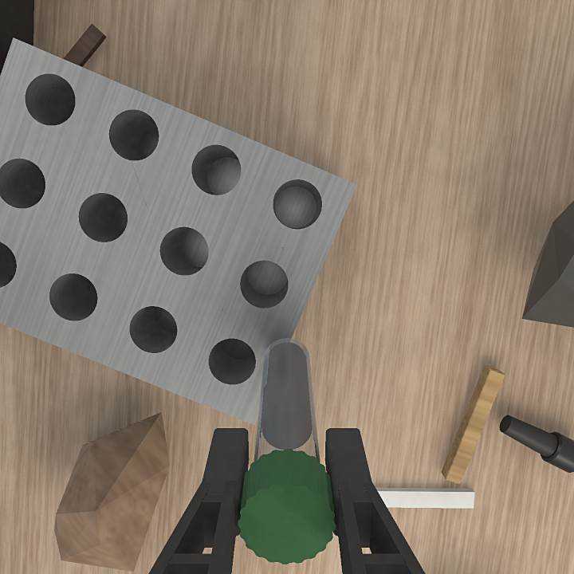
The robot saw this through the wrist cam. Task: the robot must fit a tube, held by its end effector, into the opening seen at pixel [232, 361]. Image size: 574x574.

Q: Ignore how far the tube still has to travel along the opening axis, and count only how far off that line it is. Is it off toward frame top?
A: Yes

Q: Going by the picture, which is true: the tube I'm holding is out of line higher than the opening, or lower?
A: higher

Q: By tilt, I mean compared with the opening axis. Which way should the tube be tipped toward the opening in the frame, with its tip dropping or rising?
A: dropping

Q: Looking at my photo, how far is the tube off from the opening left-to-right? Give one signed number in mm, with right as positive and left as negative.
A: +21 mm
